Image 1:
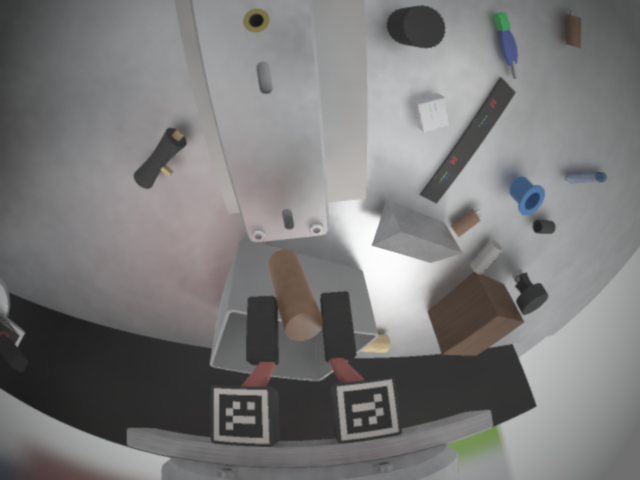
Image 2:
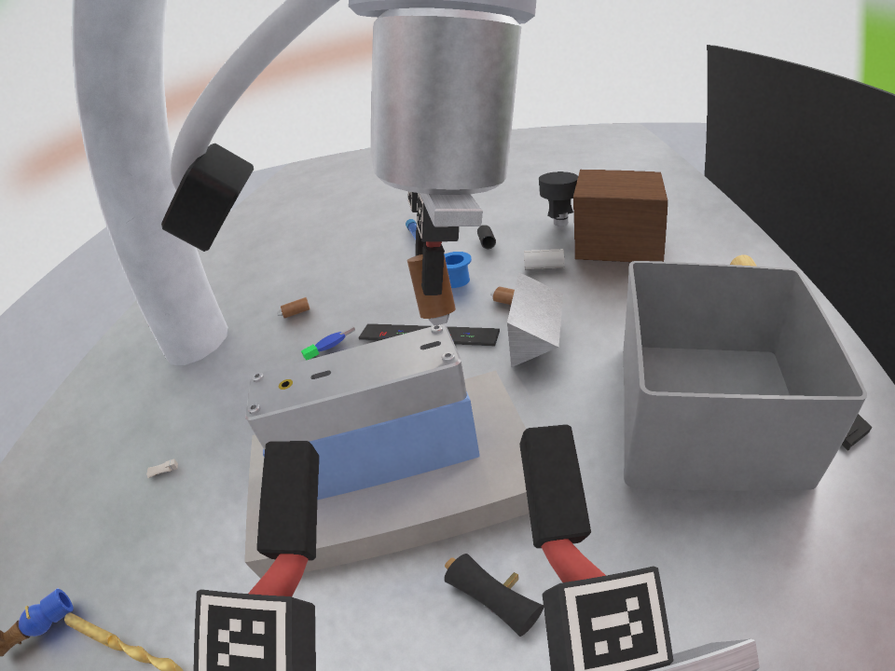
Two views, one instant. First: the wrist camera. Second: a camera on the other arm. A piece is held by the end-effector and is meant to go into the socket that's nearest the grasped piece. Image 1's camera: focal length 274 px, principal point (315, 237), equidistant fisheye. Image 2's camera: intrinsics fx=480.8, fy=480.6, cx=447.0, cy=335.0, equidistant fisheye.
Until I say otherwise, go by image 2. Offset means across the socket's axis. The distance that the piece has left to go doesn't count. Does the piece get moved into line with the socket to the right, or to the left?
left

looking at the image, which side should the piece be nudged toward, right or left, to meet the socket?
left

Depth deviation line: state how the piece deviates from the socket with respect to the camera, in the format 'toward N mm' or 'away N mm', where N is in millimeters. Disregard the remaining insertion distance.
toward 3.0 mm

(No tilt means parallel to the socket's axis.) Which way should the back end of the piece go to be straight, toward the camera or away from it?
Toward the camera, by 13.6°.

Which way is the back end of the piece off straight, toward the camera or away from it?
Away from the camera, by 13.6°.
